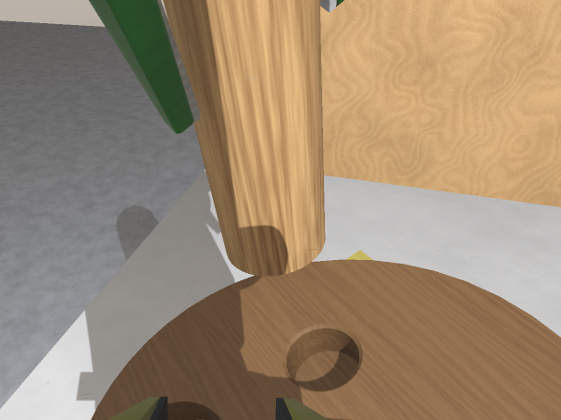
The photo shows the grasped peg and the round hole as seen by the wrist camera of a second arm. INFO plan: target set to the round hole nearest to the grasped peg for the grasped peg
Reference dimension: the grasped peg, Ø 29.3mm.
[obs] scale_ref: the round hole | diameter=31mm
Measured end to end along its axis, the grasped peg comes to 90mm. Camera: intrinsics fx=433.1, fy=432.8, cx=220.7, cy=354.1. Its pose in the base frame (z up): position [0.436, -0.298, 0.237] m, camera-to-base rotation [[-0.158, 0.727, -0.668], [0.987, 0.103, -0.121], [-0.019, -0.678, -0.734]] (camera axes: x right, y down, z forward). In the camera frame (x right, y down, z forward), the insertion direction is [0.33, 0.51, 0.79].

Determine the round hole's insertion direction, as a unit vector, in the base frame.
[-0.21, 0.29, -0.94]

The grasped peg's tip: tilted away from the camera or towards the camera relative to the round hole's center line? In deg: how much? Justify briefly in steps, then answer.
If it were straight, the grasped peg would be seen about 48° from end-on
It's seen about 52° from end-on
Its rear end leans 52 - 48 = 4° away from the camera, so its tip points towards the camera
Answer: Towards, 4°

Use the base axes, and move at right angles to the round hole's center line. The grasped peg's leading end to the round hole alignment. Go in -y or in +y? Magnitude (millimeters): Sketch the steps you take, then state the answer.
Move right ≈ 3.6 mm, along [-0.22, 0.92, 0.33]
Move away from the camera ≈ 2.0 mm, along [-0.95, -0.28, 0.13]
y: 3.6 × 0.92 + 2.0 × -0.28 = 2.8 mm
Answer: +y, 2.8 mm

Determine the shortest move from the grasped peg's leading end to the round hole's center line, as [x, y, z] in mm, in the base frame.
[-2.7, 2.8, 1.4]

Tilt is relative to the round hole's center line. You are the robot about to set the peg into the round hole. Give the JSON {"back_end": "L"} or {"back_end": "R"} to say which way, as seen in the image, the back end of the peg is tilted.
{"back_end": "R"}

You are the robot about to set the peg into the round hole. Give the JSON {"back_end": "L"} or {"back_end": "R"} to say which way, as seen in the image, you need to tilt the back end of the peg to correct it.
{"back_end": "L"}

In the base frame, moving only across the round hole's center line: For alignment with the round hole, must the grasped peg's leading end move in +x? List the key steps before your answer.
Move right ≈ 3.6 mm, along [-0.22, 0.92, 0.33]
Move away from the camera ≈ 2.0 mm, along [-0.95, -0.28, 0.13]
x: 3.6 × -0.22 + 2.0 × -0.95 = -2.7 mm
Answer: No

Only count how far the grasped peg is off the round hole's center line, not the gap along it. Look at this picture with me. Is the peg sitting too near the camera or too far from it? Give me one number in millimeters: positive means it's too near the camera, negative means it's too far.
+2.0 mm

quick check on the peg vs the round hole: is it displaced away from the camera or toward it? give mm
toward the camera, 2.0 mm
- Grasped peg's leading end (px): (274, 241)
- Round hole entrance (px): (321, 356)
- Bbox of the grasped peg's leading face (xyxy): [226, 211, 325, 276]
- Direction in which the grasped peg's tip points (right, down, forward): [0.20, 0.60, 0.78]
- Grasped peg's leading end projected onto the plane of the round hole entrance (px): (314, 362)
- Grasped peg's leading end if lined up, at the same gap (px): (285, 233)
